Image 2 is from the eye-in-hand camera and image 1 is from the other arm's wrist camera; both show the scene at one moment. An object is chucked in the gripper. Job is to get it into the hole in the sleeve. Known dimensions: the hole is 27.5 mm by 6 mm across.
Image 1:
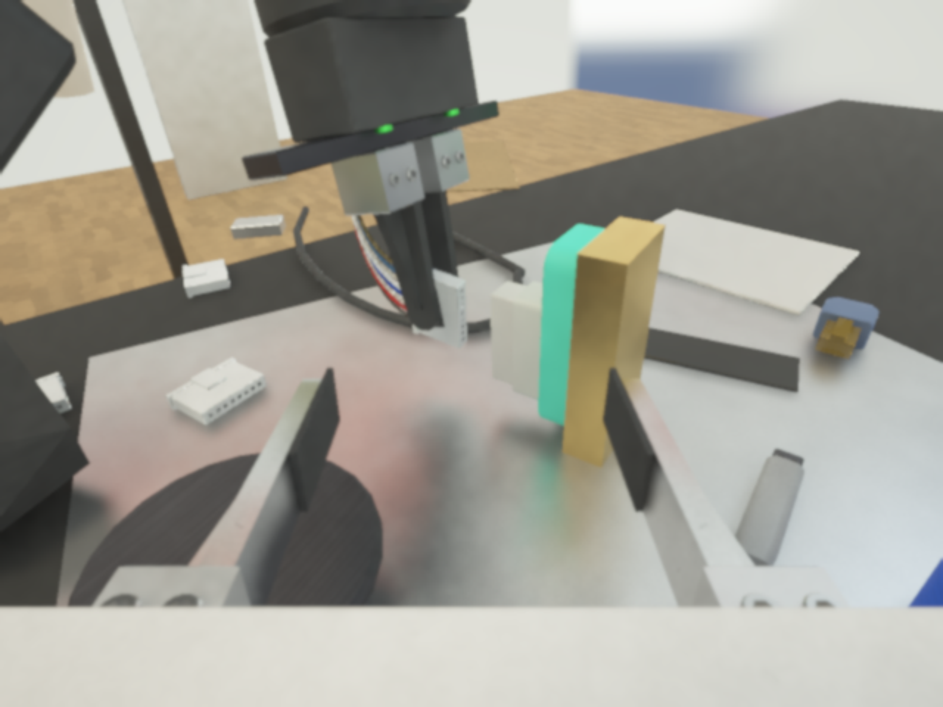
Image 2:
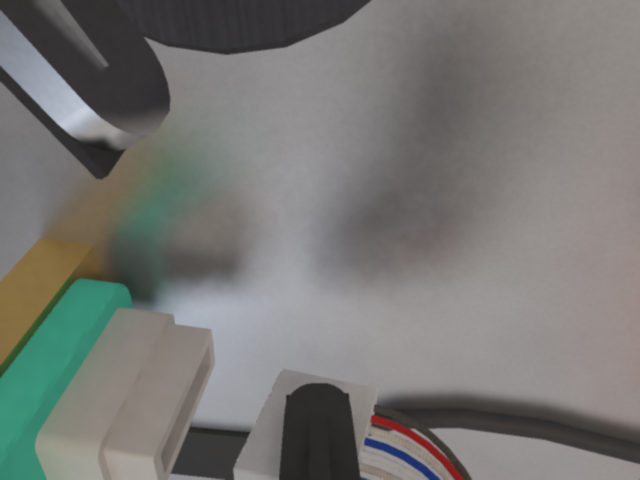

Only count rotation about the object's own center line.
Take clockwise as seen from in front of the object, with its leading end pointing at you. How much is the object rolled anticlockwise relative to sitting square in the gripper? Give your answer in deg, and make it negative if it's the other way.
+9.5

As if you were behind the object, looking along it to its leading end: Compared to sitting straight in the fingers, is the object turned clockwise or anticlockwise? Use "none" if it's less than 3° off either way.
clockwise

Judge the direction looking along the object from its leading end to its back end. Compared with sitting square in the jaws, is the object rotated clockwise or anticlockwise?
anticlockwise
